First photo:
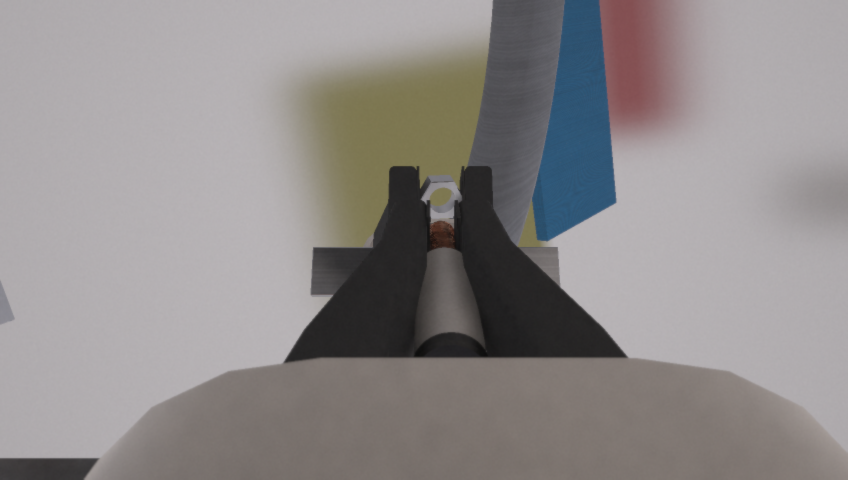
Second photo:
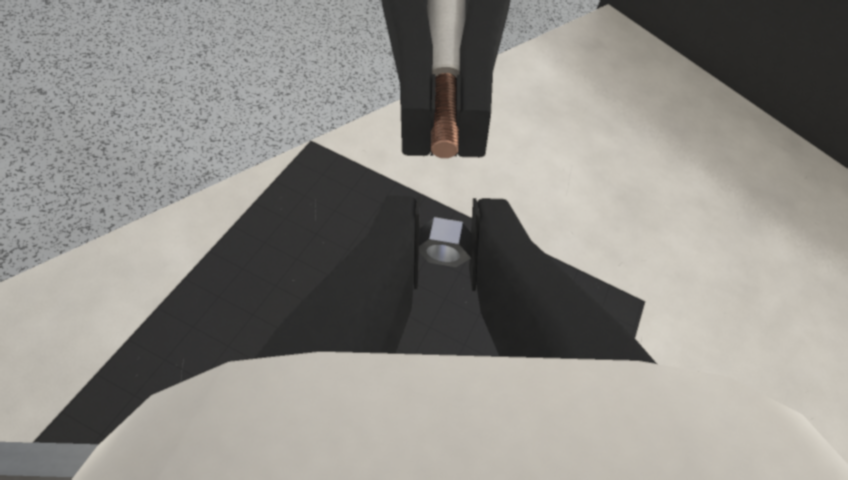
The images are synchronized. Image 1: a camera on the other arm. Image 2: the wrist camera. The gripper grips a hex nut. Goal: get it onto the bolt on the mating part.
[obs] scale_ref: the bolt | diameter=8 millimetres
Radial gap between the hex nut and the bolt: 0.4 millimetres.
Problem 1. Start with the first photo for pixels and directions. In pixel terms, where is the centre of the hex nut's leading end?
x=442, y=200
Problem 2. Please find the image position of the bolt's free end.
x=441, y=233
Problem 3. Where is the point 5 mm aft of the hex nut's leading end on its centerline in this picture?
x=439, y=195
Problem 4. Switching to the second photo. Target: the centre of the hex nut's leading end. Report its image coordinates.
x=447, y=231
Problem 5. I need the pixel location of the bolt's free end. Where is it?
x=444, y=150
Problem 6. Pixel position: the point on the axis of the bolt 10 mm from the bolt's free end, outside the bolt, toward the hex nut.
x=444, y=177
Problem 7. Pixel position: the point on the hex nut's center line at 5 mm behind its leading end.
x=444, y=247
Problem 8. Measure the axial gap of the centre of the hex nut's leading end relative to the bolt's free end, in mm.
27.1 mm
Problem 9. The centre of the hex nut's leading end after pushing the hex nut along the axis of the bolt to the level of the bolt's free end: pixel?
x=448, y=154
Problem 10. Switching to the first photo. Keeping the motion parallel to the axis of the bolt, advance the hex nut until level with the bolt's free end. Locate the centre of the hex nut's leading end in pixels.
x=444, y=227
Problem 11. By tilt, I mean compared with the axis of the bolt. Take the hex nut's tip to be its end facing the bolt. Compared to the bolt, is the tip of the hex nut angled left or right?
Right.
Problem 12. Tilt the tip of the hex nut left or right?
Left
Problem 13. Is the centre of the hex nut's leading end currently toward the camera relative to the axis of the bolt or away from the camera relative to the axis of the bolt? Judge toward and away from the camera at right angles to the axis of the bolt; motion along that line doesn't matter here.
Toward
